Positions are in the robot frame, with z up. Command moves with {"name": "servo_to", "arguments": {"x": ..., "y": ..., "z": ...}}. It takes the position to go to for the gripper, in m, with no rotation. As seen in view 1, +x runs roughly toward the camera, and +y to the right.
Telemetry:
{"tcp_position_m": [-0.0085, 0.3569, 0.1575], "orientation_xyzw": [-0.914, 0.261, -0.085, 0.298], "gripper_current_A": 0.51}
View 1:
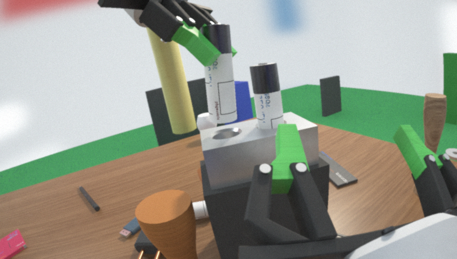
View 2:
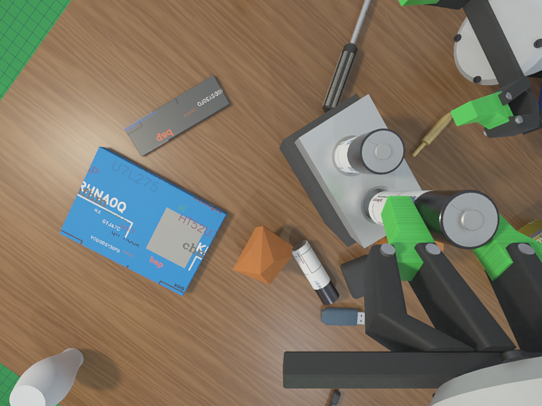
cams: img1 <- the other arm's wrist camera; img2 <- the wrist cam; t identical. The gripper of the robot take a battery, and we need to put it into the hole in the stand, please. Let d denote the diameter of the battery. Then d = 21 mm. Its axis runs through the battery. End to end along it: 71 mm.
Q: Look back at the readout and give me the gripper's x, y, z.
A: [-0.0085, 0.3569, 0.1575]
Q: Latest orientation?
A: [-0.914, 0.261, -0.085, 0.298]
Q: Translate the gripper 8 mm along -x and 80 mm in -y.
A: {"name": "servo_to", "arguments": {"x": -0.0165, "y": 0.2769, "z": 0.1575}}
